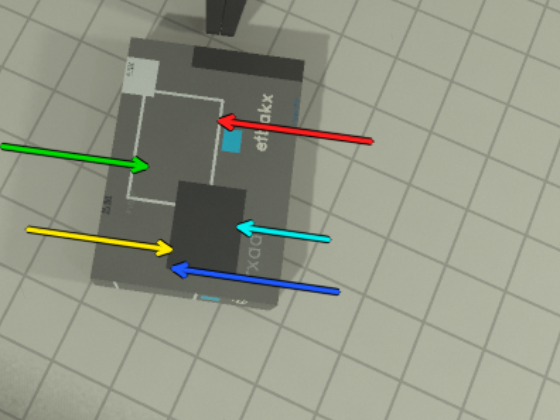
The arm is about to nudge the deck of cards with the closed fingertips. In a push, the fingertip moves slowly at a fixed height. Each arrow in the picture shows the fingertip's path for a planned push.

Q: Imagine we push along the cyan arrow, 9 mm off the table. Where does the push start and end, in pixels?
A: From (328, 239) to (239, 227)

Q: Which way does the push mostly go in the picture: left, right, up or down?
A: left

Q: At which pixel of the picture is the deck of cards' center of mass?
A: (199, 172)

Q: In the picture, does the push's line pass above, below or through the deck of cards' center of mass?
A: Below it

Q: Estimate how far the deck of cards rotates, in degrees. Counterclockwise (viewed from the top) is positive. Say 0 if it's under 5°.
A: -10
